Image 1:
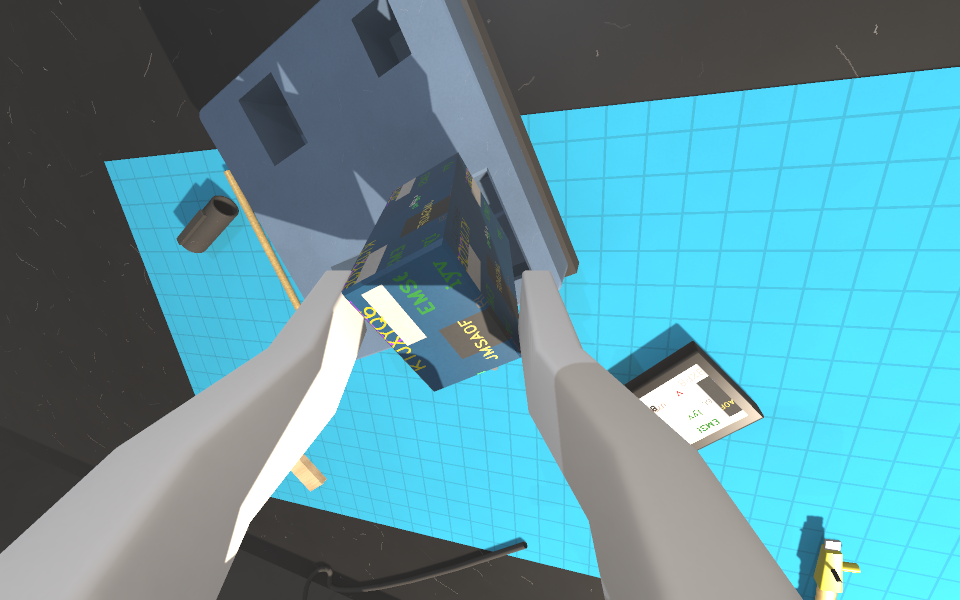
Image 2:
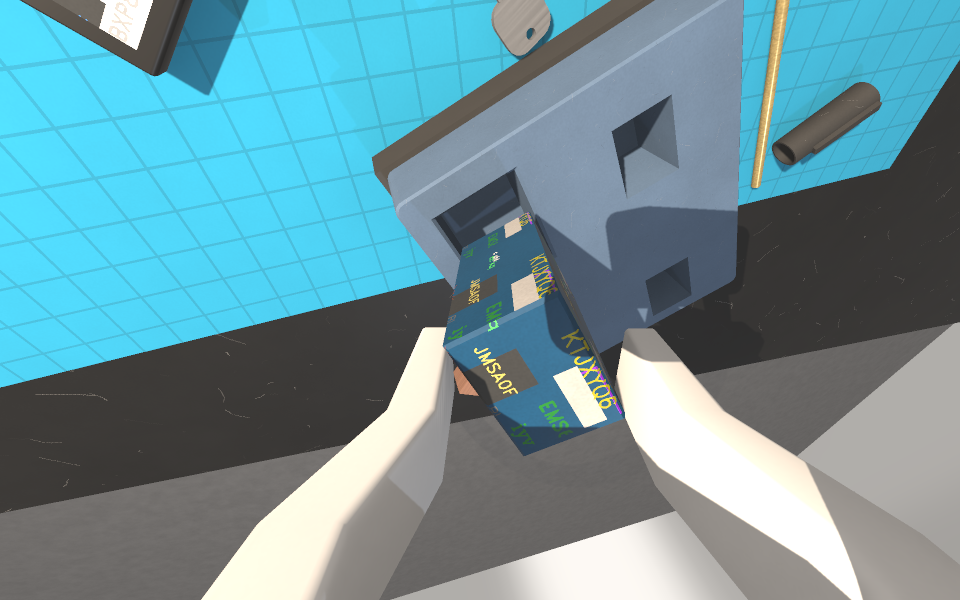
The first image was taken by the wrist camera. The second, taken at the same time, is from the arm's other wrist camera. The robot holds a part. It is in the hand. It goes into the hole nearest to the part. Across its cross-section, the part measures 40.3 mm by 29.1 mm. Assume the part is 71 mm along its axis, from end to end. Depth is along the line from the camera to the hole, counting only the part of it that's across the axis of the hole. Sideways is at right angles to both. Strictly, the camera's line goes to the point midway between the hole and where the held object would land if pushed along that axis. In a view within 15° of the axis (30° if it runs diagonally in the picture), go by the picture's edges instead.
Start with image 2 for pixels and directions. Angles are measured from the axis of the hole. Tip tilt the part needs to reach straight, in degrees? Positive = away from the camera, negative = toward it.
-21°

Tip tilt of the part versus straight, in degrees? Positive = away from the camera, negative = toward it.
+21°

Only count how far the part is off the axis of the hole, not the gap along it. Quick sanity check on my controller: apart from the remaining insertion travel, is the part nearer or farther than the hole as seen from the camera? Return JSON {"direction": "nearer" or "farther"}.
{"direction": "farther"}

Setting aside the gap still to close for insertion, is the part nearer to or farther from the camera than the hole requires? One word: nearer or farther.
farther

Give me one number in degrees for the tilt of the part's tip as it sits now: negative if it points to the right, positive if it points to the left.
-8°

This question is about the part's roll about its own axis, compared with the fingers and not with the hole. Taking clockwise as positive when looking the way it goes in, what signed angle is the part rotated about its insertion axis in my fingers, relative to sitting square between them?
-29°

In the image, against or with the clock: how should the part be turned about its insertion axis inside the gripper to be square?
with the clock
